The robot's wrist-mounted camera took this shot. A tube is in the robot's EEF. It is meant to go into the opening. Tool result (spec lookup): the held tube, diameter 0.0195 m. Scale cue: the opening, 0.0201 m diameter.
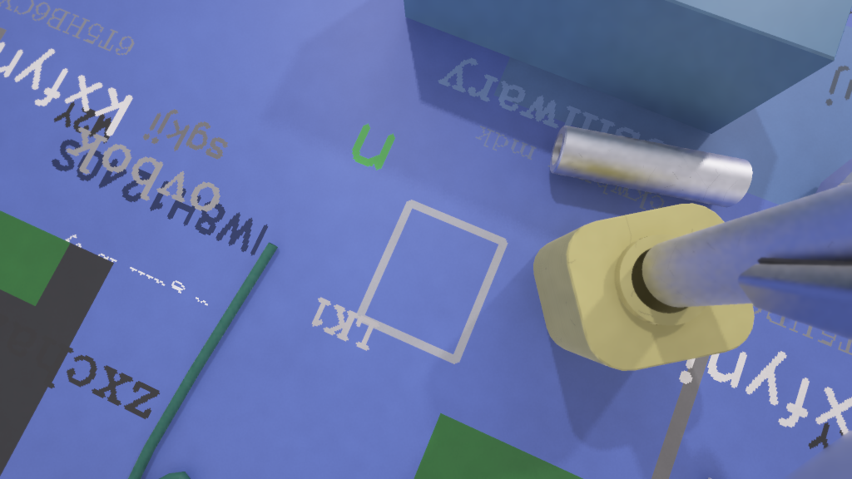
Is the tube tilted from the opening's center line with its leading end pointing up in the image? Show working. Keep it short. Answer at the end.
Leading end at (675, 273)
30 mm back along its center line: (763, 257)
If it were straight, that would be at (755, 264)
The difference has a component of 6.9 px up in the image
At about 4.62 px/mm, that's 6.9 / 4.62 = 1.5 mm
Its back end leans asin(1.5 / 30) = 3° that way, so its leading end points down in the image
=> No
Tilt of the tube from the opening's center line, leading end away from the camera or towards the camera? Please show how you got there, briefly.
If it were straight, the tube would be seen about 31° from end-on
It's seen about 34° from end-on
Its back end leans 34 - 31 = 3° away from the camera, so its leading end points towards the camera
=> Towards
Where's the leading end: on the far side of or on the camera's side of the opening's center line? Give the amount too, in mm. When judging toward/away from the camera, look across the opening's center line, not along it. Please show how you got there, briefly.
Leading end at (675, 273), opening at (665, 279)
Gap along the axis ≈ 2.0 mm
Pushed straight in, it lands at (670, 273)
Its miss has a component of 6.0 px away from the camera
Scale that way ≈ 3.38 px/mm
Offset = 6.0 / 3.38 = 1.8 mm
=> 1.8 mm to the far side
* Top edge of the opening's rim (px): (659, 245)
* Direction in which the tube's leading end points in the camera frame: [-0.03, 0.20, 0.98]
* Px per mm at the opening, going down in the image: 3.4
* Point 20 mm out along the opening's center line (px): (711, 275)
